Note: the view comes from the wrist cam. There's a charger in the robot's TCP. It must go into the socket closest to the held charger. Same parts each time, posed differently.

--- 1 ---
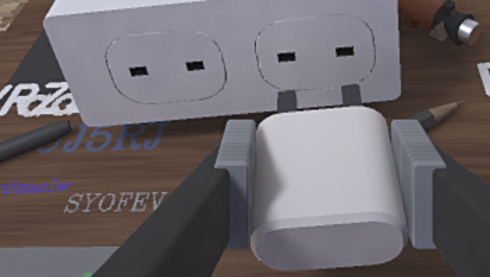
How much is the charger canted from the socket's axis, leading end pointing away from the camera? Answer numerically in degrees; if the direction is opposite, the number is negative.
0
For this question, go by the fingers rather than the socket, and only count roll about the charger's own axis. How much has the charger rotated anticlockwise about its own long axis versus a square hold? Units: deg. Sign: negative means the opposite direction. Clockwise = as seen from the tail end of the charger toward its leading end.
7
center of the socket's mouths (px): (315,54)
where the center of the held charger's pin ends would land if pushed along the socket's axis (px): (316,54)

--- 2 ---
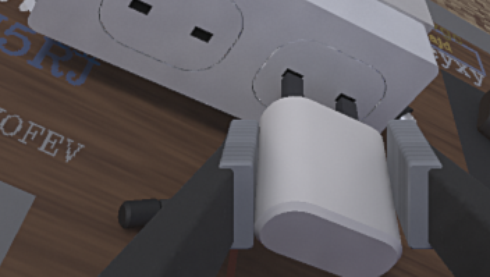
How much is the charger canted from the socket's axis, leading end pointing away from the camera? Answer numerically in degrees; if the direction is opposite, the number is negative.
0
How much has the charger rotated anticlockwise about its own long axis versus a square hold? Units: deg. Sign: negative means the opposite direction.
-31
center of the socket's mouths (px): (319,88)
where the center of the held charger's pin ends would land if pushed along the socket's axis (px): (319,88)

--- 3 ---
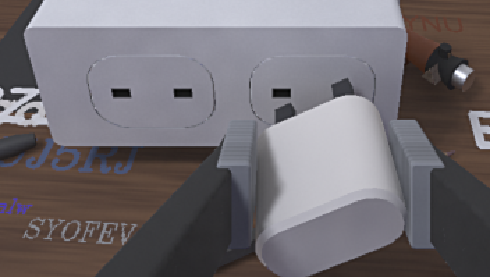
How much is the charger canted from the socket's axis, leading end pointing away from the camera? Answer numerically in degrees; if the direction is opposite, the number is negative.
6
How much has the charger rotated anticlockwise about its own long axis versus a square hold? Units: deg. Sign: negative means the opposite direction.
27
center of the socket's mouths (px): (312,93)
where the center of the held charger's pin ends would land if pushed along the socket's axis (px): (312,89)
